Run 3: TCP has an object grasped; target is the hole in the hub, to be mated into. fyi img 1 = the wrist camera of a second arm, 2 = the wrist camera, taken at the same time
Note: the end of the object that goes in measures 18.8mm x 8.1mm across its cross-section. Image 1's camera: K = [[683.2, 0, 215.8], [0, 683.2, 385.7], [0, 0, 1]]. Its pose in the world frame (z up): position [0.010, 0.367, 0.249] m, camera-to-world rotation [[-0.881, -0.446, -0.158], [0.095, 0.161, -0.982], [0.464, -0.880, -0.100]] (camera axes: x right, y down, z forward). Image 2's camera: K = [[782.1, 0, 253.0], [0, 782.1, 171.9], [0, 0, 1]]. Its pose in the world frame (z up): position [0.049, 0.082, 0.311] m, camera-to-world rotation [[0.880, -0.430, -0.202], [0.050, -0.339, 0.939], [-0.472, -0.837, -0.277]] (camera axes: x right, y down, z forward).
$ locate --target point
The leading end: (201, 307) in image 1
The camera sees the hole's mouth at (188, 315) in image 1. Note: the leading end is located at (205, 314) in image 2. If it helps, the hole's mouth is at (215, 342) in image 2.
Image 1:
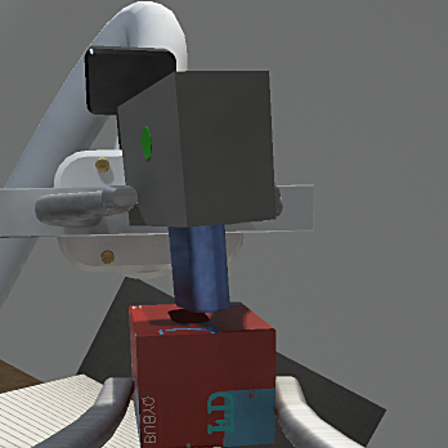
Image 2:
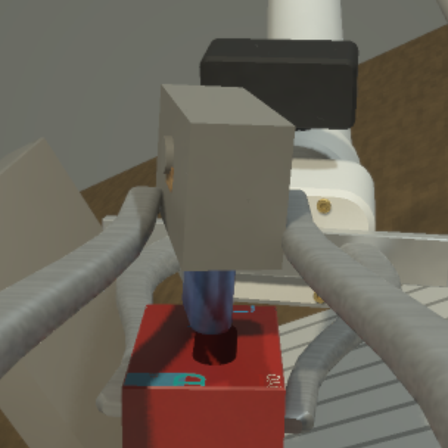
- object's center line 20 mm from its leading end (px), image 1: (194, 211)
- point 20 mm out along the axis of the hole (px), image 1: (186, 224)
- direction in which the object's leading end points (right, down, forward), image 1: [0.07, 0.96, 0.26]
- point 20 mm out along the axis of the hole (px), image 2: (216, 244)
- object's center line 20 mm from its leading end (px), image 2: (212, 220)
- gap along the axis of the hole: 0.30 cm
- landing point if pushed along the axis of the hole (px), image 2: (205, 328)
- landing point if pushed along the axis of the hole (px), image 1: (202, 320)
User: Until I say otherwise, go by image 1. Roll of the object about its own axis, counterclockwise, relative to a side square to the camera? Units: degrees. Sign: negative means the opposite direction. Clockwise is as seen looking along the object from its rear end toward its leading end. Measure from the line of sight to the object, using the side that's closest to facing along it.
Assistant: 19.8
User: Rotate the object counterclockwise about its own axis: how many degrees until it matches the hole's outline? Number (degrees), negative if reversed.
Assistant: -12.5
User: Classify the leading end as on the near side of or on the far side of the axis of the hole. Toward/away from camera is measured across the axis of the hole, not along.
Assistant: near side
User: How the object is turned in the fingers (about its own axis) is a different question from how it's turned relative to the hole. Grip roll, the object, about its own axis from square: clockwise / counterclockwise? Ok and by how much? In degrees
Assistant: counterclockwise, 12.5 degrees
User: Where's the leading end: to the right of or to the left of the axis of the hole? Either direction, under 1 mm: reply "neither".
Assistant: right
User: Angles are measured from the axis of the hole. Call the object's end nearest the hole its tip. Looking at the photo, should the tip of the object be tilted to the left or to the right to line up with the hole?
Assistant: To the left.
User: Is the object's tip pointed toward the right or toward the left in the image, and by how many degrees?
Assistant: Toward the right, 3.5°
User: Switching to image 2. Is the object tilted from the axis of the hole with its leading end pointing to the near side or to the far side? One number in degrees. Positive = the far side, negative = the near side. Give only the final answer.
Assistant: 1.3
